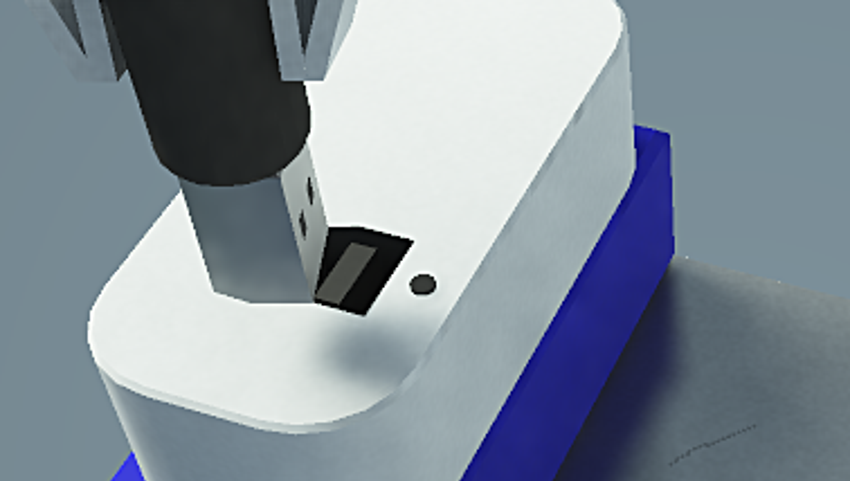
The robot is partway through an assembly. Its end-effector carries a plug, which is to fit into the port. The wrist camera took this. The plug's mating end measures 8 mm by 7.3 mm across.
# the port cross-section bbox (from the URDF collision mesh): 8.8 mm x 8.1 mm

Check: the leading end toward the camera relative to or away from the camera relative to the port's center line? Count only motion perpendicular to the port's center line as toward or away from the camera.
Toward
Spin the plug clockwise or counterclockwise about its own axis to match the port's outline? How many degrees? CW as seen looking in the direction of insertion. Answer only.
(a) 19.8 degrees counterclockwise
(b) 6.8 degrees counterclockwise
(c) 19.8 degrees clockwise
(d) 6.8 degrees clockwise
c
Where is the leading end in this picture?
(271, 267)
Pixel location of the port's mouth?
(343, 265)
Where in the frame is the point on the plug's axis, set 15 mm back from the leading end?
(225, 101)
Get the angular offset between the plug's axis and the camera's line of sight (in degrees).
48.4 degrees
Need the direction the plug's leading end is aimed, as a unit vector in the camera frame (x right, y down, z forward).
[0.01, 0.62, 0.78]
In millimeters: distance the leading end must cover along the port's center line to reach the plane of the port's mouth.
5.7 mm
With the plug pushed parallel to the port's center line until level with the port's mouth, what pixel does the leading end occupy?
(286, 321)
